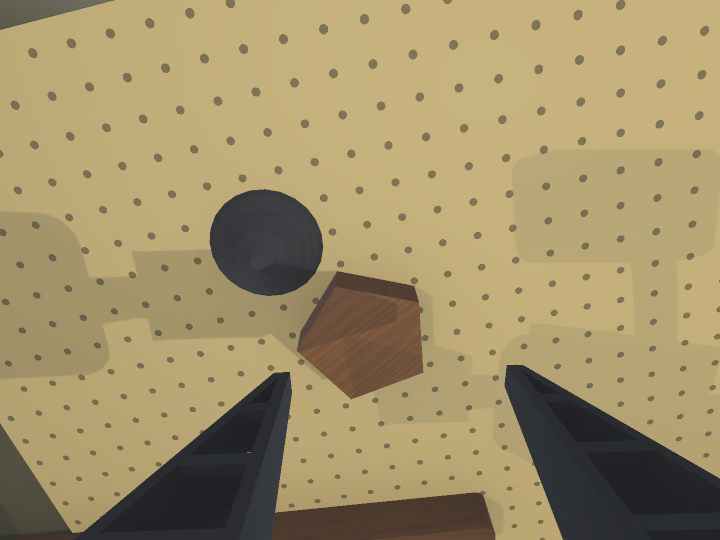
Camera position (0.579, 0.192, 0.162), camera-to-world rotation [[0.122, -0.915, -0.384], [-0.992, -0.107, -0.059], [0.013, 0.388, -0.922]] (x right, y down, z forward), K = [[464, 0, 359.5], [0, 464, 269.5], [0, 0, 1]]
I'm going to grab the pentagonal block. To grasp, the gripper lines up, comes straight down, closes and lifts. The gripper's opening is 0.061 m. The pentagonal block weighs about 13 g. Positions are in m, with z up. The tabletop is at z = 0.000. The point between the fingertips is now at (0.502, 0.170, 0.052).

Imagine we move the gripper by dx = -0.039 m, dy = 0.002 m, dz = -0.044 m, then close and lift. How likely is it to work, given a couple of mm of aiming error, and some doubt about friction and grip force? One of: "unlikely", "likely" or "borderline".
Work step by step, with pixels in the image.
Open fingertips: (294, 393) and (445, 389)
Their height above the table: 0.008 m
Way in: clear.
The fingers overlap it by 0.006 m from their tips.
They only catch its edge, so the first finger pushes it aside.
Answer: unlikely

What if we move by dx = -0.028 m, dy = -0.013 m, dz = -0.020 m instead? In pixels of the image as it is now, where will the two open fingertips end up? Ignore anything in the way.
(330, 416) and (505, 410)

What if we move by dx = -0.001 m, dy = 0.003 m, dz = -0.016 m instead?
(287, 352) and (480, 346)

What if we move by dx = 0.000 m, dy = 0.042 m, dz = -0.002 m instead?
(143, 363) and (359, 357)

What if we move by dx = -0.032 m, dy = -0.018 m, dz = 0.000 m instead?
(343, 472) and (537, 466)

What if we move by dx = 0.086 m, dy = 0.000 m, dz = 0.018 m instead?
(309, 48) and (652, 37)
